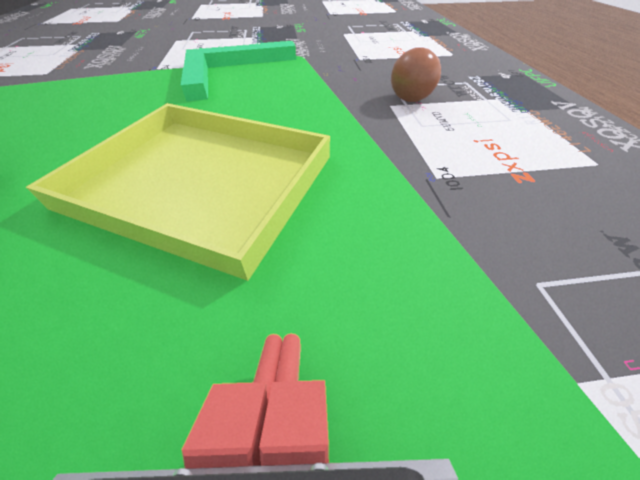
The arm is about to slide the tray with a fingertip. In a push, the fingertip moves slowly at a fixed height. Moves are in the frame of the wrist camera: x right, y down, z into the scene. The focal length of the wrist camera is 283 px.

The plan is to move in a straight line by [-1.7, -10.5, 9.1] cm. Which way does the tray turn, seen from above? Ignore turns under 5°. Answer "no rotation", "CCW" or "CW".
CCW

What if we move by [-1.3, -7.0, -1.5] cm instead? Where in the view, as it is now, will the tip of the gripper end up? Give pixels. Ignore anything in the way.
[250, 203]

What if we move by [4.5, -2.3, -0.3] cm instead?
[374, 301]

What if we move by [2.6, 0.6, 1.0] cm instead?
[334, 349]
